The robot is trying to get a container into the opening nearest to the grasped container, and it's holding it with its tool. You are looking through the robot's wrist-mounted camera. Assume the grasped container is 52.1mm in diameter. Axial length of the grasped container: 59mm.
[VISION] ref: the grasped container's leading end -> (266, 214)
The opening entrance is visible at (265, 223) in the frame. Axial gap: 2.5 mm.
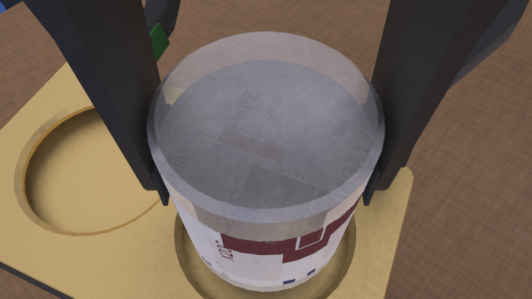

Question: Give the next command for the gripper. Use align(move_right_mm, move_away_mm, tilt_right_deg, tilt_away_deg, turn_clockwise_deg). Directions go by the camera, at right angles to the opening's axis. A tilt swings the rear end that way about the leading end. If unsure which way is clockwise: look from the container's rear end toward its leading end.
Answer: align(-0.3, -2.2, 0, 0, 0)
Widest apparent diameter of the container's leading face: 139 px
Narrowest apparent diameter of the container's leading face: 130 px
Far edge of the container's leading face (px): (265, 155)
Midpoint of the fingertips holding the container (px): (266, 170)
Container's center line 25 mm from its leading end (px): (266, 180)
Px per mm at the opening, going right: 2.9
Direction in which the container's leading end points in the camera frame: [0.00, 0.54, 0.84]
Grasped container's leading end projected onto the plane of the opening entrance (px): (266, 217)
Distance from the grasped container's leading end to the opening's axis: 2.2 mm
